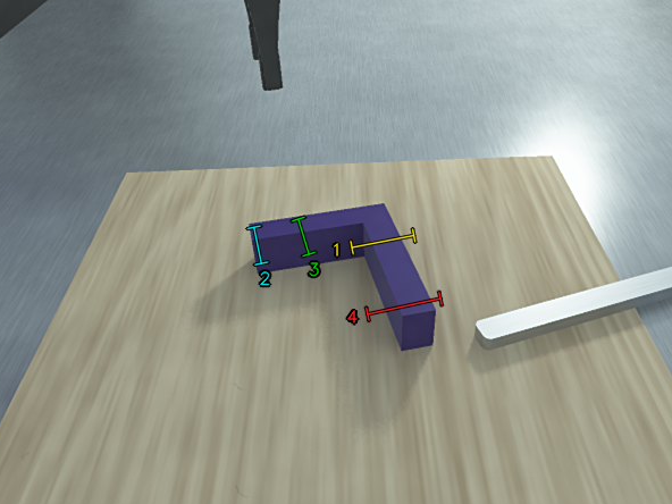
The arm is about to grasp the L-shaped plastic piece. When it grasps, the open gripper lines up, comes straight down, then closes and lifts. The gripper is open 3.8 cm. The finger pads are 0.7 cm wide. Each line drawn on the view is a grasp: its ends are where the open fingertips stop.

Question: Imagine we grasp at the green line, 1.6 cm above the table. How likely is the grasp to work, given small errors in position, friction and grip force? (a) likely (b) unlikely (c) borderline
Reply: a
